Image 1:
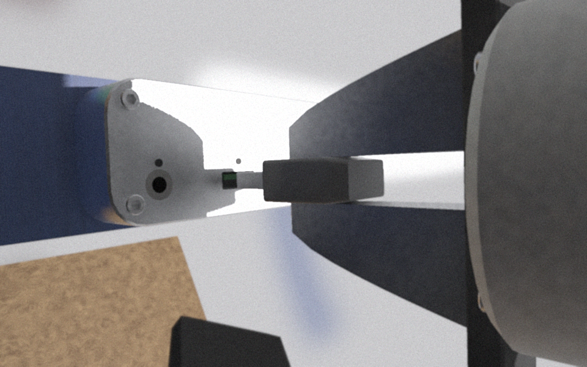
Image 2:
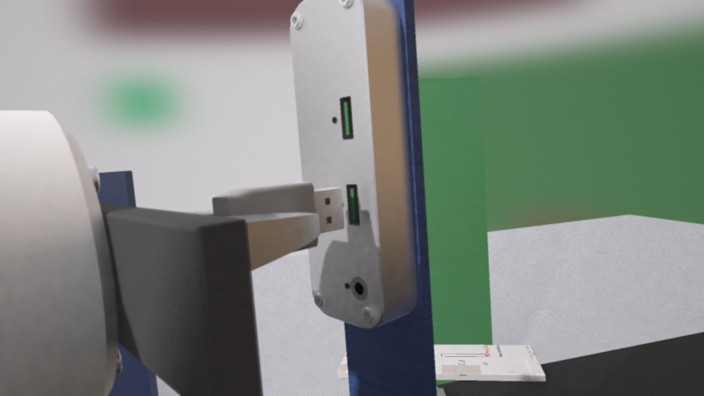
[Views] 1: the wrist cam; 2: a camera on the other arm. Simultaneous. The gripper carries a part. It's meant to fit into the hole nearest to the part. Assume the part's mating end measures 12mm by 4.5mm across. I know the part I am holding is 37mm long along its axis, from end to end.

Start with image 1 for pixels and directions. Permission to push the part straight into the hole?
Yes. It's lined up and straight, so push it straight in.
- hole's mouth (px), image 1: (238, 179)
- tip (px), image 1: (252, 179)
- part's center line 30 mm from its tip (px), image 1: (342, 179)
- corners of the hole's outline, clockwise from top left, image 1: (221, 171), (254, 170), (254, 187), (222, 189)
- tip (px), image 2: (338, 207)
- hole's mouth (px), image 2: (353, 204)
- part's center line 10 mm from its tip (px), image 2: (311, 212)
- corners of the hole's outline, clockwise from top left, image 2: (346, 184), (357, 184), (360, 226), (349, 224)
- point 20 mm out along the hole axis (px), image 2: (298, 214)
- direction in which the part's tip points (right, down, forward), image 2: [0.74, -0.12, 0.66]
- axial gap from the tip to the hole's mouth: 5.7 mm
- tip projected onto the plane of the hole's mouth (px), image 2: (353, 205)
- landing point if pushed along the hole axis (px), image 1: (238, 179)
